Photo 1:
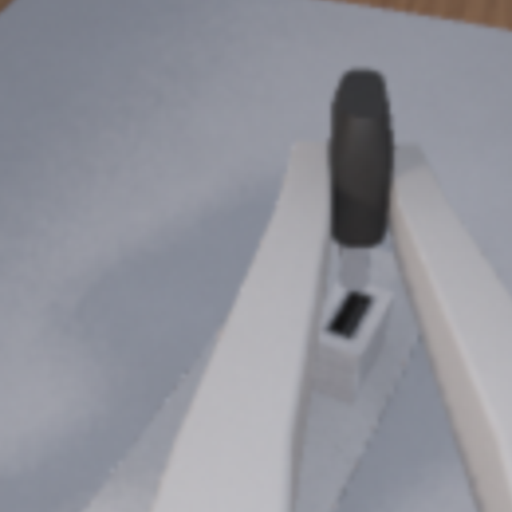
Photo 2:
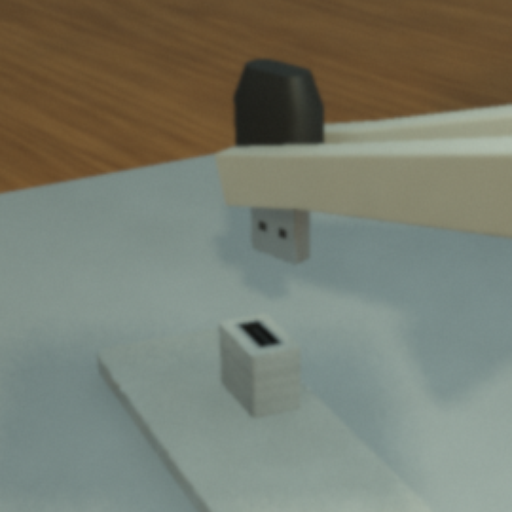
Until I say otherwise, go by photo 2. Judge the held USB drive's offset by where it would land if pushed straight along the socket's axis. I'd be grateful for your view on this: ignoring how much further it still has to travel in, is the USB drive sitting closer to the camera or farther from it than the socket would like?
closer

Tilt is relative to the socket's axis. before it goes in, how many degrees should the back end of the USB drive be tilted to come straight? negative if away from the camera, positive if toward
-3.3°

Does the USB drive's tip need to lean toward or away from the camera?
It needs to lean toward the camera.

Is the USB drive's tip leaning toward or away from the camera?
It's leaning away from the camera.

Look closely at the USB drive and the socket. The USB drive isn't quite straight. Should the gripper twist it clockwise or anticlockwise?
clockwise

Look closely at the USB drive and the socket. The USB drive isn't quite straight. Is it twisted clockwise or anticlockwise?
anticlockwise

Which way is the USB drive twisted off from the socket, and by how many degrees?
Counterclockwise, 23.6°

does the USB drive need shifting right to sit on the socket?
no
